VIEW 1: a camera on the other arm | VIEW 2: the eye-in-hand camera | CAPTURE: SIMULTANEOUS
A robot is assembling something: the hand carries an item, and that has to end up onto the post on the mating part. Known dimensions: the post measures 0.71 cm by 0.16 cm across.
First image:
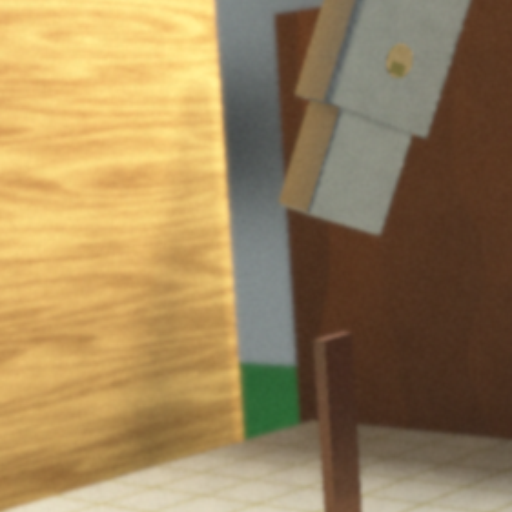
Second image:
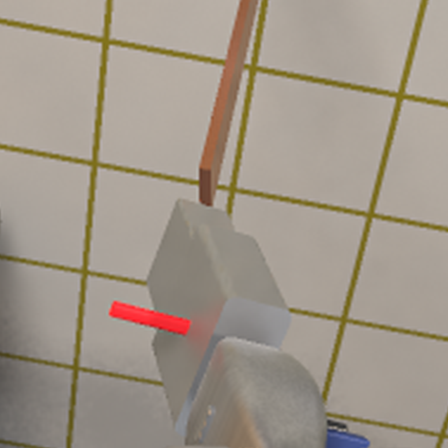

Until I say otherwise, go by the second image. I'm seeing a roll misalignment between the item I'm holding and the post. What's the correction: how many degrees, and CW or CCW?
22° CCW
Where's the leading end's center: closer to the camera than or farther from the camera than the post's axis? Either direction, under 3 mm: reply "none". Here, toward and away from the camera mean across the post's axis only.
none
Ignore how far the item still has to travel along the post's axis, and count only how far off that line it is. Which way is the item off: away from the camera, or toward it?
toward
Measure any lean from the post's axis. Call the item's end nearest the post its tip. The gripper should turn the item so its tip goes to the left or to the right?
So the tip goes to the right.
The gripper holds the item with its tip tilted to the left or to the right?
The tip is tilted to the left.
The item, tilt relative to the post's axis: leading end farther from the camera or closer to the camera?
Farther
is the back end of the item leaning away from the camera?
no
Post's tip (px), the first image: x=333, y=336
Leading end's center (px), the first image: x=329, y=219
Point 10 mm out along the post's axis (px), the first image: x=328, y=259
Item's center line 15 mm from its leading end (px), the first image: x=364, y=106
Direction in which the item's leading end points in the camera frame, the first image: [-0.30, 0.95, 0.12]
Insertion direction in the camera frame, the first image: [0.06, 0.99, 0.14]
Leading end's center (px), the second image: x=186, y=247
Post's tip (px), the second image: x=205, y=190
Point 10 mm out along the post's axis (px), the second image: x=195, y=233
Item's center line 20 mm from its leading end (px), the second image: x=212, y=319
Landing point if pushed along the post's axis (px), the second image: x=202, y=181
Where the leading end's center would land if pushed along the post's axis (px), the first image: x=336, y=334
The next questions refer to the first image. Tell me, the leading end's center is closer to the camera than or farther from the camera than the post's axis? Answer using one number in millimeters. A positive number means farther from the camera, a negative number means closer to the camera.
1.5
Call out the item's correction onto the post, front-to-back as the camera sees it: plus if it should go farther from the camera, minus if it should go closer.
-1.5 mm
